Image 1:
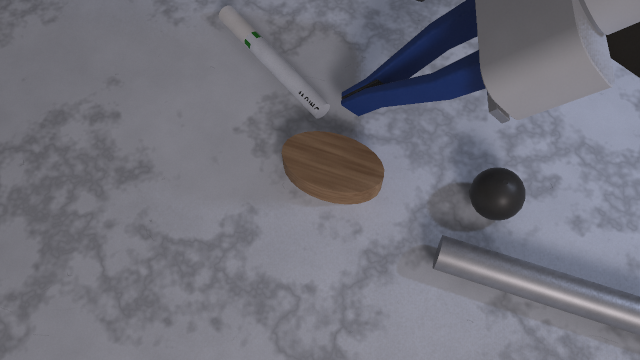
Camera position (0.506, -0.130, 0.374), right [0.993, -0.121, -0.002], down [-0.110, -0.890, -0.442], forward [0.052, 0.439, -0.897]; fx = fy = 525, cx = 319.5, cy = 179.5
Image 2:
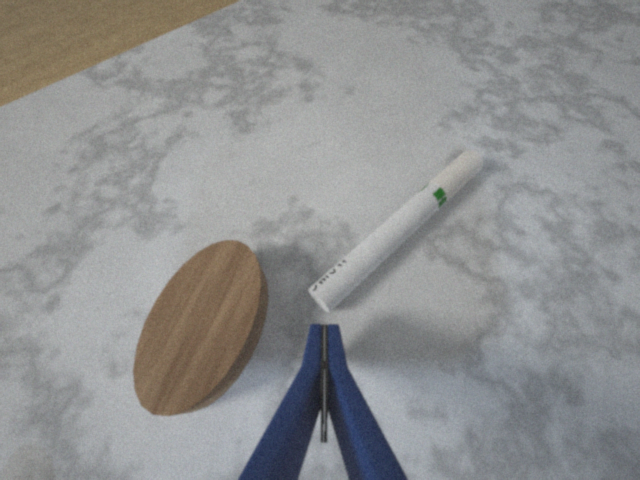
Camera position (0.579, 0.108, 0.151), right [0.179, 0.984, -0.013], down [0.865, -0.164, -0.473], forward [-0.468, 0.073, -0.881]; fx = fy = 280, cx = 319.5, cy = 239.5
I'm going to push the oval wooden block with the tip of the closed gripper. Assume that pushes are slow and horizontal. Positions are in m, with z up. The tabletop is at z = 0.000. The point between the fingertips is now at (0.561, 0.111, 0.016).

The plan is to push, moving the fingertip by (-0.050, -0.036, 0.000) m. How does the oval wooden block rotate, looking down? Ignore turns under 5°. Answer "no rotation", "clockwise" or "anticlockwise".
anticlockwise

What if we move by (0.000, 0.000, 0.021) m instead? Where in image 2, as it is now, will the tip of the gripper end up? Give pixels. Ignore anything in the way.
(324, 336)

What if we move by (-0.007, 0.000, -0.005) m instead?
(321, 330)
